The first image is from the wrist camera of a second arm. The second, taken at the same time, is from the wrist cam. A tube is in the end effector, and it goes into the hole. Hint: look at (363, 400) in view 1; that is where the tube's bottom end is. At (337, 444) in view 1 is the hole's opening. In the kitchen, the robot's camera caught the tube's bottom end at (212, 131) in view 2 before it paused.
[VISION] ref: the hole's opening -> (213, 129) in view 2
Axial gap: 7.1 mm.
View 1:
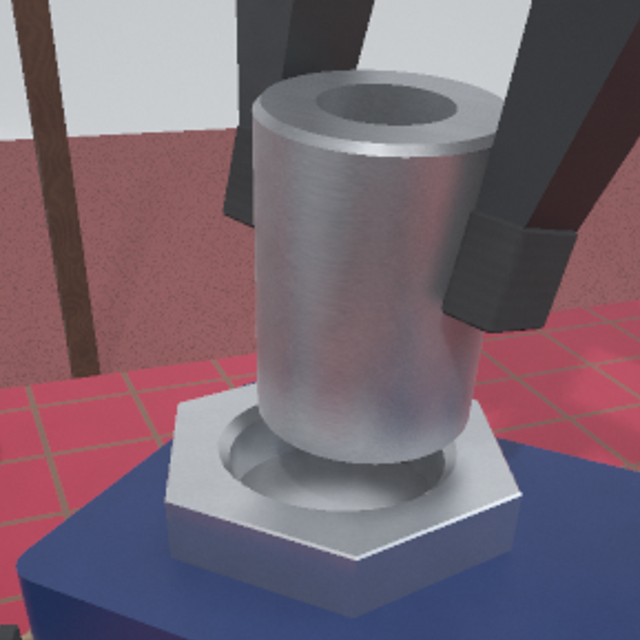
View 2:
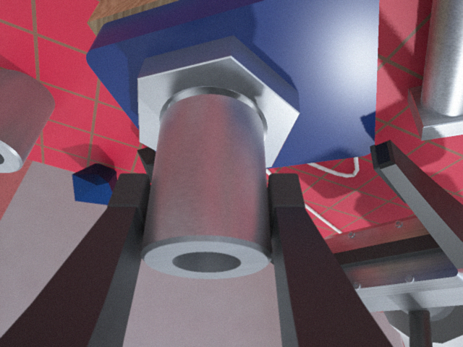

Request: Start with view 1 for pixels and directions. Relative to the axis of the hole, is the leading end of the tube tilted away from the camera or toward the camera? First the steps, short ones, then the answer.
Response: Leading end at (363, 400)
50 mm back along its center line: (386, 109)
If it were straight, that would be at (381, 101)
The difference has a component of 6.0 px toward the camera
At about 1.24 px/mm, that's 6.0 / 1.24 = 4.8 mm
Its tail end leans asin(4.8 / 50) = 6° that way, so its leading end points away from the camera
Final answer: Away

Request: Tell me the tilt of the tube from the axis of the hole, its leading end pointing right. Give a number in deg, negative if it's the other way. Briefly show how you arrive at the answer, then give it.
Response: Leading end at (363, 400)
50 mm back along its center line: (386, 109)
If it were straight, that would be at (381, 101)
The difference has a component of 4.7 px right
At about 6.72 px/mm, that's 4.7 / 6.72 = 0.7 mm
Its tail end leans asin(0.7 / 50) = 1° that way, so its leading end points left
Final answer: -1

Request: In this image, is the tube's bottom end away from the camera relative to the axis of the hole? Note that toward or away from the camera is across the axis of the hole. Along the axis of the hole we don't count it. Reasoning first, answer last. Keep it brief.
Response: View 1: leading end at (363, 400), hole at (337, 444)
View 2: leading end at (212, 131), hole at (213, 129)
Let g be the gap along the axis, d the offset away from view 1's camera, and s the offset to the right in view 1
s ≈ 4.4 mm
In view 1 it looks 8.2 mm out along the axis: 0.87 g + 0.49 d - 0.01 s = 8.2
In view 2 it looks 1.0 mm out along the axis: 0.73 g - 0.44 d - 0.52 s = 1.0
Solving: g = 7.1 mm, d = 4.3 mm
Final answer: Yes

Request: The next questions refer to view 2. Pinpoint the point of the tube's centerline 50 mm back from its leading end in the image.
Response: (206, 260)

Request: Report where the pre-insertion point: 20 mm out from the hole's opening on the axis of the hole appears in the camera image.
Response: (207, 168)

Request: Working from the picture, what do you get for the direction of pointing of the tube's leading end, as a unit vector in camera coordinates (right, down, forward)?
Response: [0.00, -0.85, 0.53]

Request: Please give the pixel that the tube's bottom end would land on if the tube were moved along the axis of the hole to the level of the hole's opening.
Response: (214, 118)

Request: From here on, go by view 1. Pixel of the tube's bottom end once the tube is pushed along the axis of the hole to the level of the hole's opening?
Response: (361, 434)
